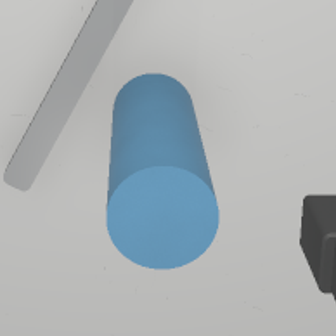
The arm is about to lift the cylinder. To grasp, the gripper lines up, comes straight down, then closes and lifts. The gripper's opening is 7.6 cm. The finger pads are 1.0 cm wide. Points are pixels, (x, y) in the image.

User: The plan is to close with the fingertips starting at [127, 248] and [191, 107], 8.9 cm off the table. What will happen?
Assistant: It's held firmly, and lifts cleanly.
